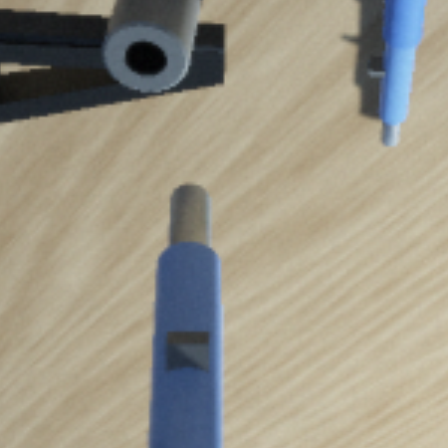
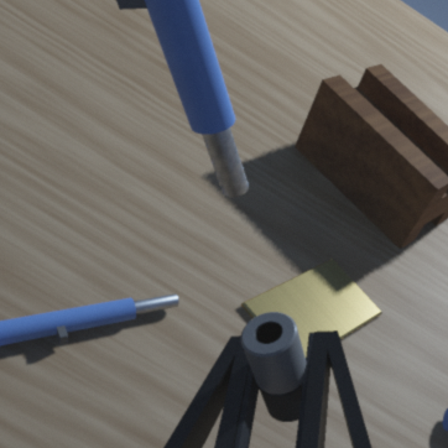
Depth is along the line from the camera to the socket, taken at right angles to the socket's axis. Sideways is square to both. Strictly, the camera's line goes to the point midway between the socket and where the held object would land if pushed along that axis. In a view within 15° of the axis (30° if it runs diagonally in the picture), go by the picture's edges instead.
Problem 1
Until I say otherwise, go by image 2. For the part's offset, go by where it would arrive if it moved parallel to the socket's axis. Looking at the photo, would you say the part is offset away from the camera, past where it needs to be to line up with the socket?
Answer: Yes

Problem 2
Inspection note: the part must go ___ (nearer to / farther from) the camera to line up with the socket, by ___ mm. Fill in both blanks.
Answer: Nearer to, 7.4 mm

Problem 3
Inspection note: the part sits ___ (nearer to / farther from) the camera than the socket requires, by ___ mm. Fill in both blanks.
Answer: Farther from, 7.4 mm

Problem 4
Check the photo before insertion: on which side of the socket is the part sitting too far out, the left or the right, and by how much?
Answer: The right, 1.8 mm

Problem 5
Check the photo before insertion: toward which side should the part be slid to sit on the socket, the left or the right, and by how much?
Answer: The left, 1.8 mm

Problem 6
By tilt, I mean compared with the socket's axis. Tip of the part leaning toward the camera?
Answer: Yes

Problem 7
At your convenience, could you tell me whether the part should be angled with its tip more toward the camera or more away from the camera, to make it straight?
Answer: Away
